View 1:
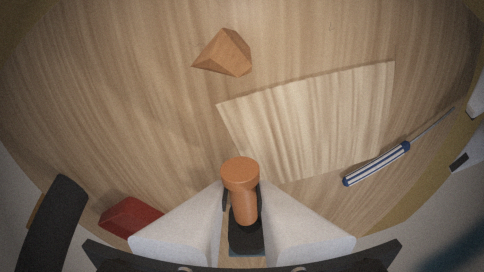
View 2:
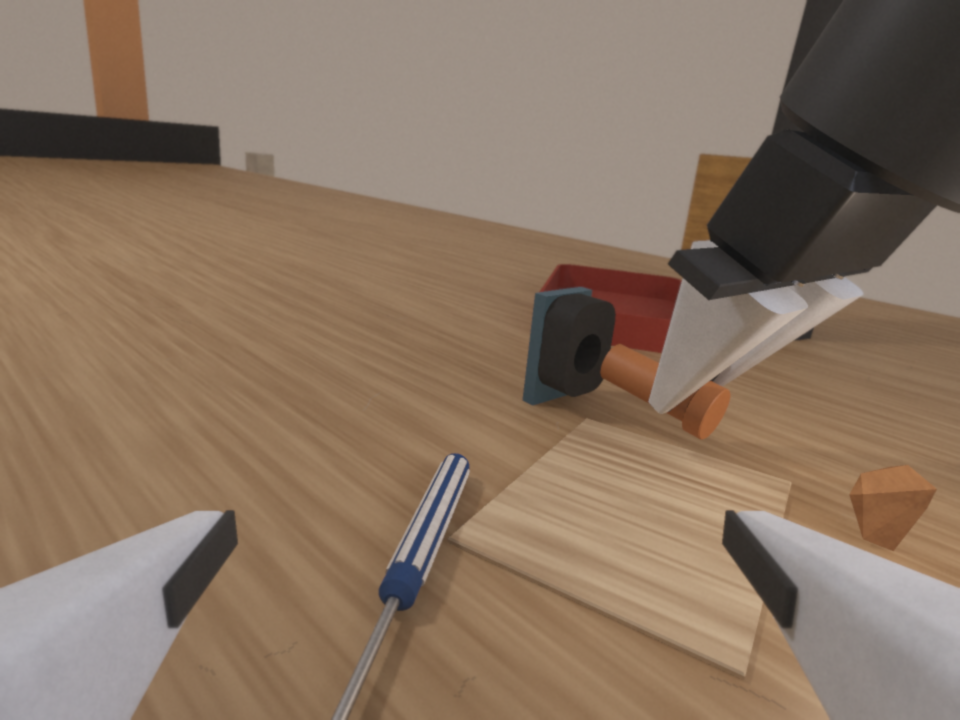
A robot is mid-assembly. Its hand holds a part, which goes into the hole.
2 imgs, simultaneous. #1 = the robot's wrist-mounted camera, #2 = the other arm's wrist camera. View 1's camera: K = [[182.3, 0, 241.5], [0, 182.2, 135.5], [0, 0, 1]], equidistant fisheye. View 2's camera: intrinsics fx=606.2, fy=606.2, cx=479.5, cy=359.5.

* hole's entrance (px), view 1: (249, 222)
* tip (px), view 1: (246, 216)
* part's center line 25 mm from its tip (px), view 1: (243, 197)
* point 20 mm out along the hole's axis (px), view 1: (249, 212)
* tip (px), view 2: (612, 361)
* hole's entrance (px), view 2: (587, 354)
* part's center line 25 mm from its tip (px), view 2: (658, 385)
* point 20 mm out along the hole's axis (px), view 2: (621, 367)
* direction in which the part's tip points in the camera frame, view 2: [-0.69, -0.42, 0.59]
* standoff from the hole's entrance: 12.8 mm
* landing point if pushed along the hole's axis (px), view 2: (591, 353)
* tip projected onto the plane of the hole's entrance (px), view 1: (246, 222)

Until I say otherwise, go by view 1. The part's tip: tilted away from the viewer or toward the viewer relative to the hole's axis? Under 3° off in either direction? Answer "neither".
toward

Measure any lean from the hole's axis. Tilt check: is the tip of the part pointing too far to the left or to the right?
right

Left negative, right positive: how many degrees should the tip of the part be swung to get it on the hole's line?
-4°

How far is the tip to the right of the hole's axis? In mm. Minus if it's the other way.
-2.8

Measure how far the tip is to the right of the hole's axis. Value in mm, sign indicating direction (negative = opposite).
-2.8

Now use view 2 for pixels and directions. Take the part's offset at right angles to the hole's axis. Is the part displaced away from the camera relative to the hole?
Yes
